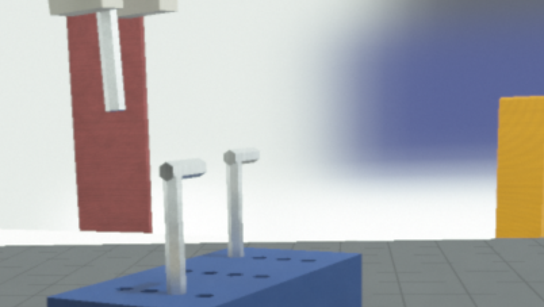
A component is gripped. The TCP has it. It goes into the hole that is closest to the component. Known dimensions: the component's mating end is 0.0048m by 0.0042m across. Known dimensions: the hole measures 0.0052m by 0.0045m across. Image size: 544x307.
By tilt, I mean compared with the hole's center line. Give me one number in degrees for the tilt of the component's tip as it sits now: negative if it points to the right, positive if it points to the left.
-2°

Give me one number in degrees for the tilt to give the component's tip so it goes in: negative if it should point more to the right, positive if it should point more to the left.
+2°

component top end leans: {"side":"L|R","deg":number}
{"side":"L","deg":2}
